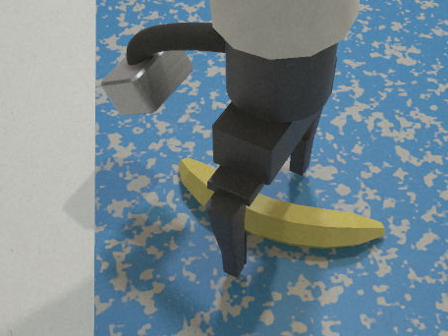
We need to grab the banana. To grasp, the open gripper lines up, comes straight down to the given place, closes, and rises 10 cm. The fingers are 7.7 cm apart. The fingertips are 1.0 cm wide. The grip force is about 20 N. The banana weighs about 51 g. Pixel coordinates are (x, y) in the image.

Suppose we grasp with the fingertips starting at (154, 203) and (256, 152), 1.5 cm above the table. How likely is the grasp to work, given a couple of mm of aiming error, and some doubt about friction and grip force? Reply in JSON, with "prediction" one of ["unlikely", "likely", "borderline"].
{"prediction": "borderline"}
